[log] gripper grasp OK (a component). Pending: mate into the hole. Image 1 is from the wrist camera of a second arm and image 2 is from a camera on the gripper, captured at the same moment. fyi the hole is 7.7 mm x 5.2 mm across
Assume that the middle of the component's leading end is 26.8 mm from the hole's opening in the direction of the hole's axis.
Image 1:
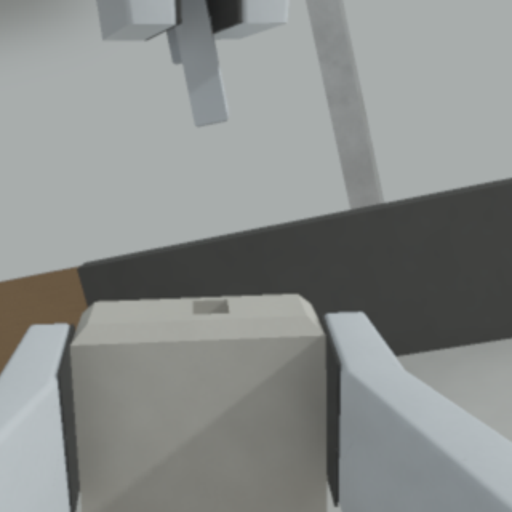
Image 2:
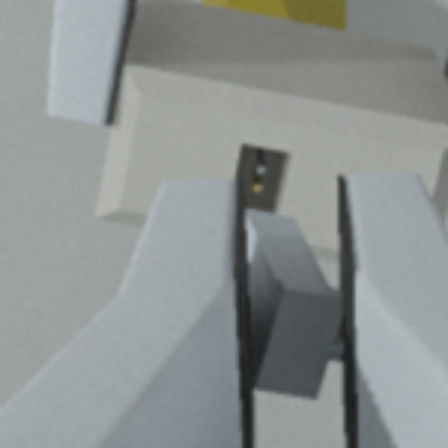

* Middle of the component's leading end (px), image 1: (212, 122)
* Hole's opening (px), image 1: (210, 306)
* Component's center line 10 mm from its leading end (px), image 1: (198, 48)
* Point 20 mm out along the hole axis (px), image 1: (205, 169)
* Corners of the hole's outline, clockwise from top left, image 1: (192, 300), (227, 299), (229, 313), (192, 314)
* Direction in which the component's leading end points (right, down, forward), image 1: [0.20, 0.95, 0.23]
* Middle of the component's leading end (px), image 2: (257, 249)
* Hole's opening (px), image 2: (259, 183)
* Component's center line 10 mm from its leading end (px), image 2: (279, 297)
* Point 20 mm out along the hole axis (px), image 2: (262, 256)
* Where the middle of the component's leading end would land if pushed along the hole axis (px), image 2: (254, 151)
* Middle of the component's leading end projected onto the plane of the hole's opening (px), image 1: (219, 312)
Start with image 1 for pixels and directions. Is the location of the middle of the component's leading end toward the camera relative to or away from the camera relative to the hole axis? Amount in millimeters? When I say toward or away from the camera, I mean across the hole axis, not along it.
3.2 mm toward
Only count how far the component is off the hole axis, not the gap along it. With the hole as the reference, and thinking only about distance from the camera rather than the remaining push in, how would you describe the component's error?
Closer to the camera than the target
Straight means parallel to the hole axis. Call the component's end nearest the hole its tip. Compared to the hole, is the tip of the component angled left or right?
Right.
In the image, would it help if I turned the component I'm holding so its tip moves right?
No
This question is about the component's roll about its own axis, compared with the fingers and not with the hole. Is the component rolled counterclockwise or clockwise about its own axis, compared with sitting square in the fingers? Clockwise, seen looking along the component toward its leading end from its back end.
Clockwise
